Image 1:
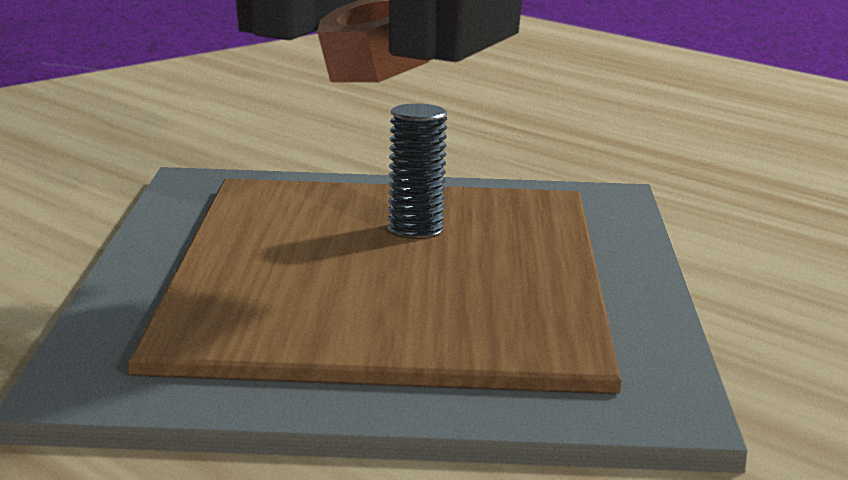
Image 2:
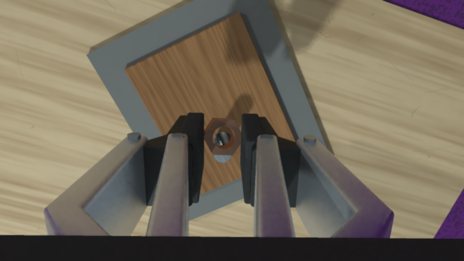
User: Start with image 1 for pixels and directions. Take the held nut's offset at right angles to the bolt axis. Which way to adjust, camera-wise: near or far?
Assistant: Far.

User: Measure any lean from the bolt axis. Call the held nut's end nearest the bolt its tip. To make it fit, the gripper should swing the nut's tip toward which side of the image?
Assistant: Left

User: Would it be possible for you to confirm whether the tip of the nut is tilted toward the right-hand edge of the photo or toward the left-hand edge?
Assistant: It is tilted toward the right-hand edge.

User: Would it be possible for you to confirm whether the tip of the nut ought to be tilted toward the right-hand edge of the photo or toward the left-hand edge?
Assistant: It ought to be tilted toward the left-hand edge.

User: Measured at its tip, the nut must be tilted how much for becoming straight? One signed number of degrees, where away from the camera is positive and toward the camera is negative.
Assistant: -6°

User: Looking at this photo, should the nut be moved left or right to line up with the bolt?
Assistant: It should be moved right.
